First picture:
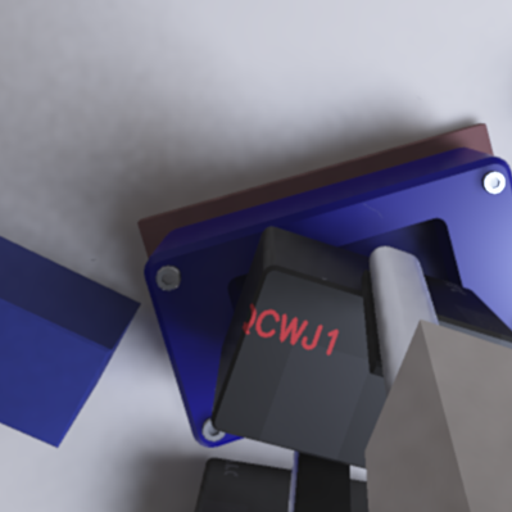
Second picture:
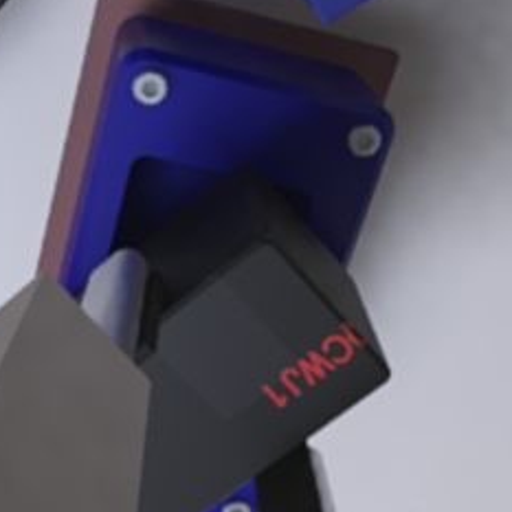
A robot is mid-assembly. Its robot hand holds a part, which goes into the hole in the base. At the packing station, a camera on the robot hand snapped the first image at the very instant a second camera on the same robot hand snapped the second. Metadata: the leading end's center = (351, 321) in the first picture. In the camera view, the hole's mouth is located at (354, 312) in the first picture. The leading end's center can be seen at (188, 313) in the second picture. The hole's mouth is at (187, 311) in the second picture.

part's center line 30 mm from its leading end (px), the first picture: (374, 384)
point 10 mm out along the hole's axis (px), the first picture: (360, 328)
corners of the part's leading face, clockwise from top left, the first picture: (267, 227), (472, 292), (429, 409), (223, 352)
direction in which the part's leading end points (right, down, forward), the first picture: [-0.15, -0.07, 0.99]
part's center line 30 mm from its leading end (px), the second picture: (197, 409)
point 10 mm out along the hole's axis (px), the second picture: (191, 338)
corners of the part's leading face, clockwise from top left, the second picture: (24, 342), (246, 163), (352, 284), (136, 446)
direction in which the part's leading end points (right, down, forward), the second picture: [-0.07, -0.45, 0.89]
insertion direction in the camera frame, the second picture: [-0.09, -0.44, 0.89]
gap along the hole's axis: 4 mm
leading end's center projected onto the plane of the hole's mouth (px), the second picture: (186, 303)
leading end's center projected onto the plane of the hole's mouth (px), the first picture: (349, 315)

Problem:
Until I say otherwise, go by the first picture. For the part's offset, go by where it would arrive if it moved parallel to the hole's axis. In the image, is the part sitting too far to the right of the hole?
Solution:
No

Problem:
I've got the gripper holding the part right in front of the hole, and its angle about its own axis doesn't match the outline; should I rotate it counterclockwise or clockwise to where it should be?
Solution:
Rotate it 35° counterclockwise.

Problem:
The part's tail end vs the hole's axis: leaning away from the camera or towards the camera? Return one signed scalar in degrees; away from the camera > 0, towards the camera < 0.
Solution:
1
